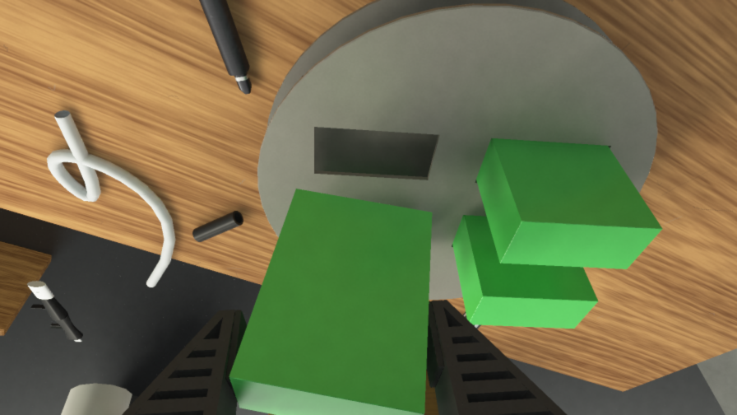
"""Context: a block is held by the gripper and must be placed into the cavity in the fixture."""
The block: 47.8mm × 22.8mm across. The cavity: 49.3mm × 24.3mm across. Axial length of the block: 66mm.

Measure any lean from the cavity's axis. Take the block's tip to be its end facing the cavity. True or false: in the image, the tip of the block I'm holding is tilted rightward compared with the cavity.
True
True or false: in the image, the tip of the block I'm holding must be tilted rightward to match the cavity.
False
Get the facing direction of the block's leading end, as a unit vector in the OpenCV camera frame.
[0.14, -0.71, 0.69]
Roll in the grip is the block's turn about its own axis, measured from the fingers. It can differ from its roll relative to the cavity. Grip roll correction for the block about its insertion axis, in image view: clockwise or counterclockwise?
counterclockwise
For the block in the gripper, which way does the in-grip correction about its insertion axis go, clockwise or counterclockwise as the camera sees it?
counterclockwise
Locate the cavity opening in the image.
[374, 155]
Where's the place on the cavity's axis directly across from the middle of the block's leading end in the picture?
[376, 211]
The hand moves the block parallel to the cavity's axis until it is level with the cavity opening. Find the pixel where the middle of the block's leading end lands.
[360, 164]
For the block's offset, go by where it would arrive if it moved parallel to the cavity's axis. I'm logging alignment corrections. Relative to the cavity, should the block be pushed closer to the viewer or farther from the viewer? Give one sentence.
It should be pushed closer to the viewer.
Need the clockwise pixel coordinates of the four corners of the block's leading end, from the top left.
[296, 188], [432, 212], [419, 251], [296, 229]
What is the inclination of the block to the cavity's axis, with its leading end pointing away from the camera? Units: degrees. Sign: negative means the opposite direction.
-1
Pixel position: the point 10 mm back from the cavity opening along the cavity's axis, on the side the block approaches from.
[374, 171]
